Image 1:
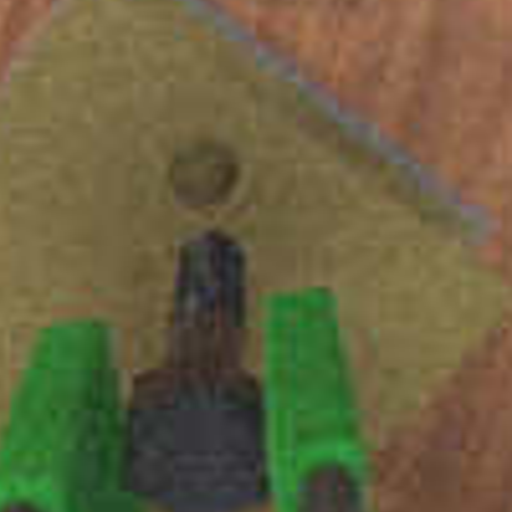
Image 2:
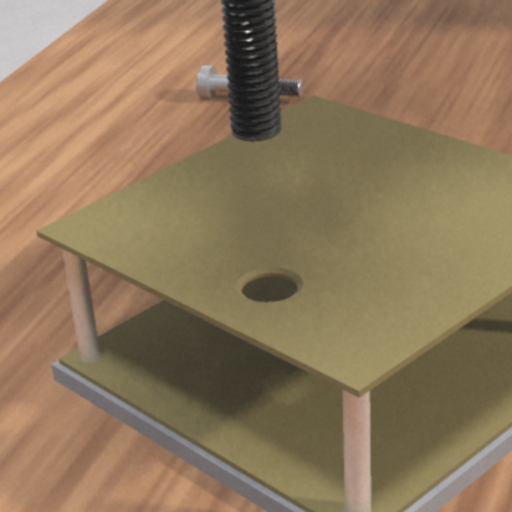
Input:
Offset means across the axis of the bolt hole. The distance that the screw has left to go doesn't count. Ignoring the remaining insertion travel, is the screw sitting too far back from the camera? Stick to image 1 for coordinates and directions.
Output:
Yes.

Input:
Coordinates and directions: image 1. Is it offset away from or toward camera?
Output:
Away

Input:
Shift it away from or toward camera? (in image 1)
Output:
Toward

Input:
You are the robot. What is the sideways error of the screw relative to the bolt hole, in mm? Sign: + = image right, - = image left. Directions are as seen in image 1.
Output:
+1.6 mm

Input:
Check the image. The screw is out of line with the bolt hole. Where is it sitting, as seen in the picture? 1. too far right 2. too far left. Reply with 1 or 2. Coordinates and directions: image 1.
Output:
1

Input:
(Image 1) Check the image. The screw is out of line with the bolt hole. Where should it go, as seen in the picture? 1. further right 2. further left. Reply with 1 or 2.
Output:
2
